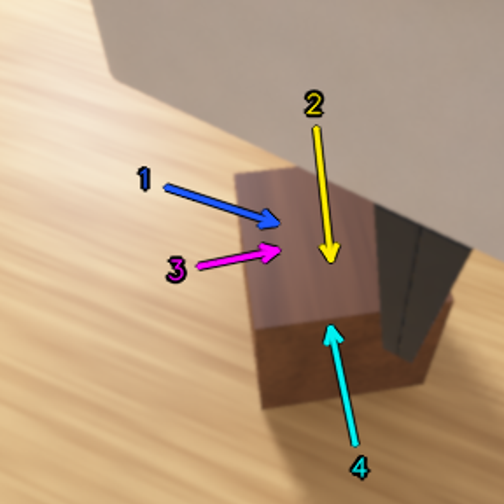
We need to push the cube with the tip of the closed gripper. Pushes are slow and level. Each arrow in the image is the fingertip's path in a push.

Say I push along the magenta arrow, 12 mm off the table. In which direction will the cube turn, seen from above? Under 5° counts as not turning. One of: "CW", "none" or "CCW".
CW
